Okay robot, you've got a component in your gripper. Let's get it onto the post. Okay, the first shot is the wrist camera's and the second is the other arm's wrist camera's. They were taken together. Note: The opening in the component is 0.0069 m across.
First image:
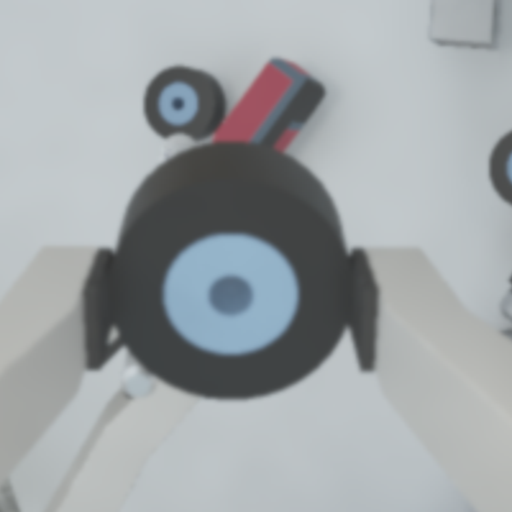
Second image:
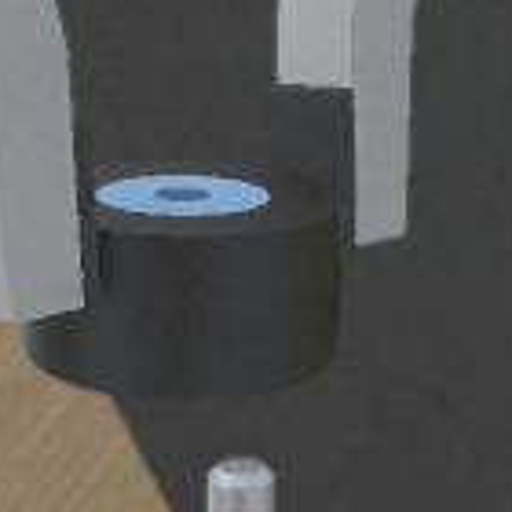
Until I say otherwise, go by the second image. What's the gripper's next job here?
Tilt the component's back end 2.3° farther from the camera, pivoting on its leading end. Shift the component 6 mm right and 32 mm closer to the camera. Then push it straight on.
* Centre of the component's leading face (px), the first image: x=231, y=245
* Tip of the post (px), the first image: x=138, y=384
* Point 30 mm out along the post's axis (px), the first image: x=121, y=475
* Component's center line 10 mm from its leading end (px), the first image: x=231, y=271
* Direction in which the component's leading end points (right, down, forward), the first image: [0.06, -0.37, 0.93]
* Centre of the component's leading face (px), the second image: x=180, y=347
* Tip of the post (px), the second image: x=241, y=466
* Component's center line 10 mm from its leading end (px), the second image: x=181, y=266
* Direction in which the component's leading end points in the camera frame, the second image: [-0.02, 0.89, 0.45]
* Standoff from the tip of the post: 3 mm
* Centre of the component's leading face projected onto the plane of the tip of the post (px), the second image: x=180, y=370
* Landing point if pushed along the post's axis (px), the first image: x=231, y=239
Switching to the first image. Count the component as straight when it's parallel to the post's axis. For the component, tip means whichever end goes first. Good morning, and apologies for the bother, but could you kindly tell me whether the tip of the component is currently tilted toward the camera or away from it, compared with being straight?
Toward
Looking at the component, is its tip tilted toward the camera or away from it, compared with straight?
toward
